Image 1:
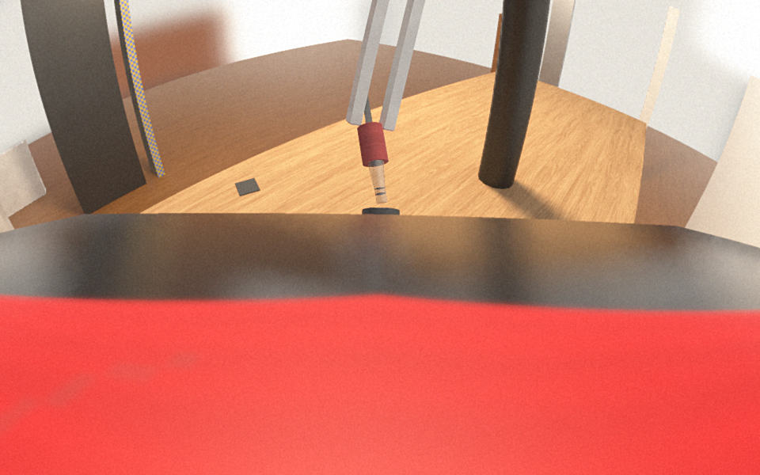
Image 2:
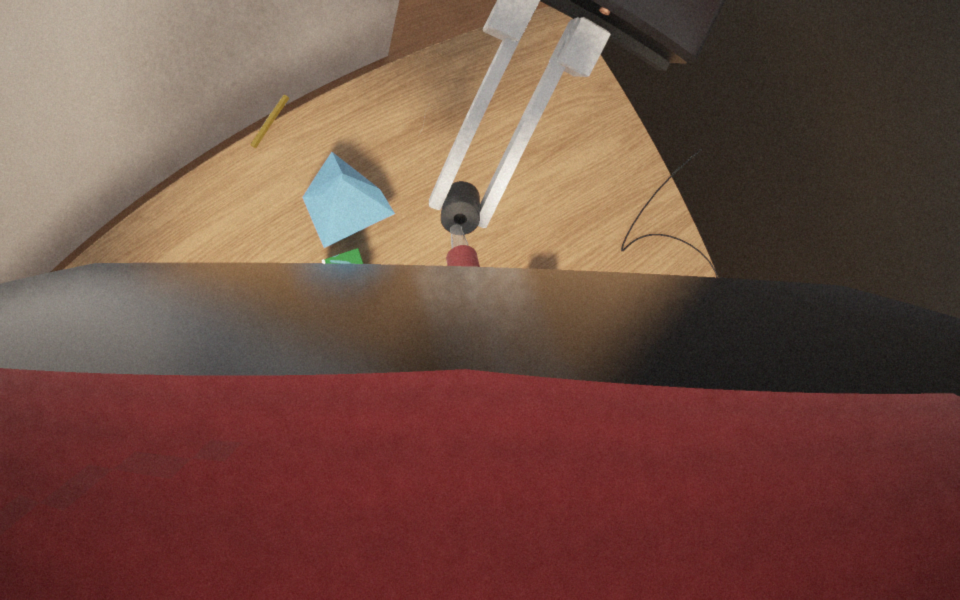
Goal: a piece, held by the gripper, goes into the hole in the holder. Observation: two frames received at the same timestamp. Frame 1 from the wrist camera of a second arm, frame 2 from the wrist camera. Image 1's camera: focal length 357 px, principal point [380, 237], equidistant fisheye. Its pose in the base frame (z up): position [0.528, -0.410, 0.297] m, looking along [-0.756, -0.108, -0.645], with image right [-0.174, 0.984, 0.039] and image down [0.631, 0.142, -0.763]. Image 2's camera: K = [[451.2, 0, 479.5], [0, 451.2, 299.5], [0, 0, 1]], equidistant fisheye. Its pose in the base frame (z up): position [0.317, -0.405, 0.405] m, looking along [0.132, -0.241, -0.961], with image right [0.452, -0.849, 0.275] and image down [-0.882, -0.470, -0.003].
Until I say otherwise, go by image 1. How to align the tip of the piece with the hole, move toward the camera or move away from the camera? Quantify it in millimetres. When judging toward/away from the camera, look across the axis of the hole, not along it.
3.5 mm toward
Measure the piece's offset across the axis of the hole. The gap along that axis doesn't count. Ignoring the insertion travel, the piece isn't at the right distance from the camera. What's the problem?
It's too far from the camera.
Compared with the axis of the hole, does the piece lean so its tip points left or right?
Right
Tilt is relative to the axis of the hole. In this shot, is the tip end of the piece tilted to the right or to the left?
It's tilted to the right.
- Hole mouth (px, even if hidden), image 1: [380, 209]
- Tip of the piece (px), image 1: [382, 202]
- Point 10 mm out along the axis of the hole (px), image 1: [381, 191]
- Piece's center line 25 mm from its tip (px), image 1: [374, 158]
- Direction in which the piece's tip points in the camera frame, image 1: [0.16, 0.99, -0.06]
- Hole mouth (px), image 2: [460, 219]
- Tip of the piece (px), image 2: [455, 228]
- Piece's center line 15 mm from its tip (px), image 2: [459, 247]
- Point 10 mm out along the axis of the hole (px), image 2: [459, 229]
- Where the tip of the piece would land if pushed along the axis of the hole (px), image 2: [456, 224]
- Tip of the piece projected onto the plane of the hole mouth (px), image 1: [381, 210]
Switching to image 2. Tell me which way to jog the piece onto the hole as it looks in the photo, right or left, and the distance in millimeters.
Right, 1.7 millimeters
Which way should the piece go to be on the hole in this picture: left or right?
right
